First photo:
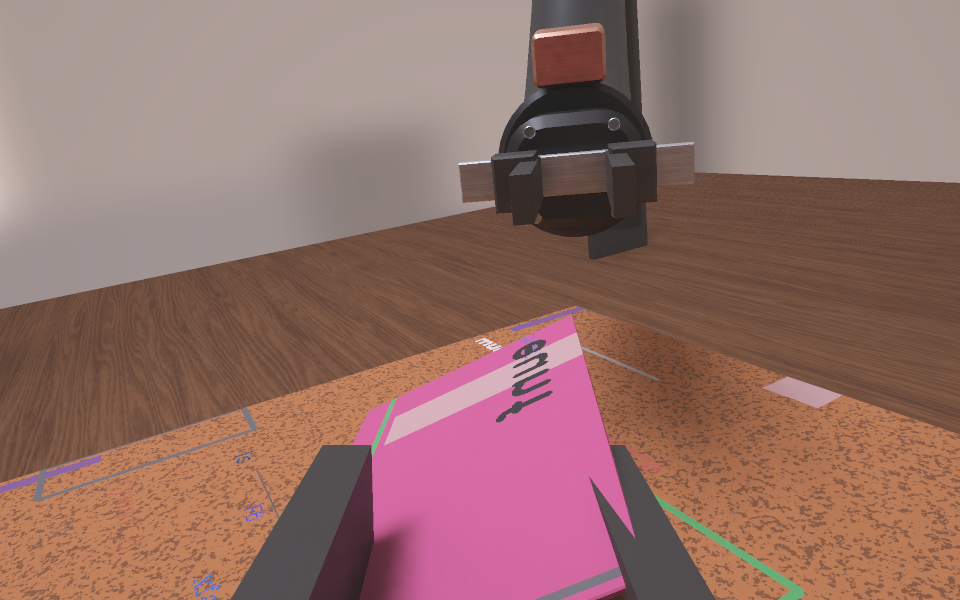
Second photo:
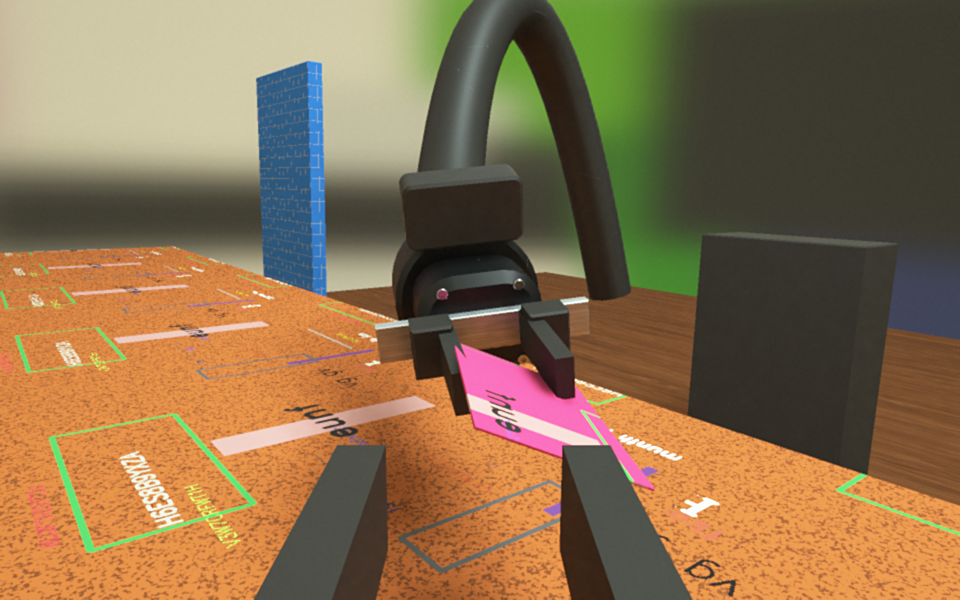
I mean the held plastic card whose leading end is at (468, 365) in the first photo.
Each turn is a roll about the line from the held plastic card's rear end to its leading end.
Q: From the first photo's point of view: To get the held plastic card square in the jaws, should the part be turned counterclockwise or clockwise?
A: clockwise

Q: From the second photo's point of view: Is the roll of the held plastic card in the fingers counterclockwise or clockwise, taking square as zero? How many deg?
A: 28° clockwise

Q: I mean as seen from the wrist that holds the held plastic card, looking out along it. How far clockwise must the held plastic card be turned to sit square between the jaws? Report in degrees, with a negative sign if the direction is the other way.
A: +28

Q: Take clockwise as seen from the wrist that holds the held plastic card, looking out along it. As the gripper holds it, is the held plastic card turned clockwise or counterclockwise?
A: counterclockwise
